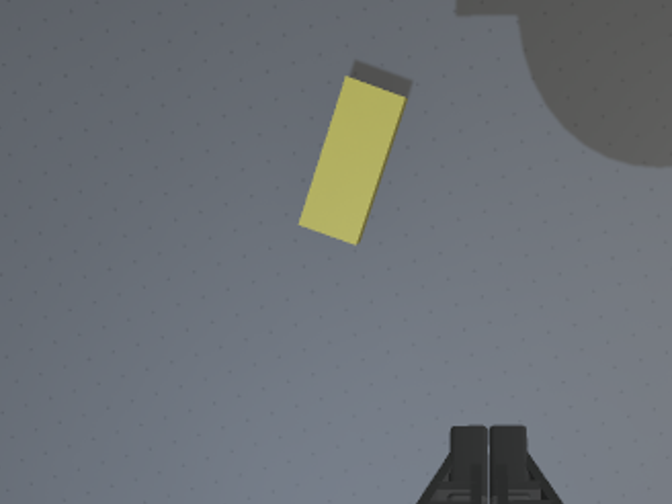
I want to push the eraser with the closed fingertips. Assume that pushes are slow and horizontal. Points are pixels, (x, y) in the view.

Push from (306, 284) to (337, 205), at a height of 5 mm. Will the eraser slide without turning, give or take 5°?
Yes.
